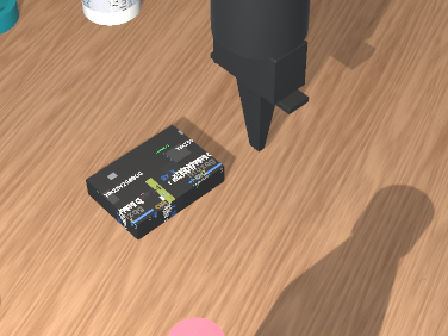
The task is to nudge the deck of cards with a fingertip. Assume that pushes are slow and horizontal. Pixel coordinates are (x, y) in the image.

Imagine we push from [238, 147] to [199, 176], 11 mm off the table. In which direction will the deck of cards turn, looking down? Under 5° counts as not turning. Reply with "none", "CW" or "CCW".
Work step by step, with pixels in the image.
In the image, it goes mostly left.
The center of mass is at [155, 180].
The push's line passes below the center of mass.
Pushing left, below the center of mass, turns it clockwise.
Answer: CW
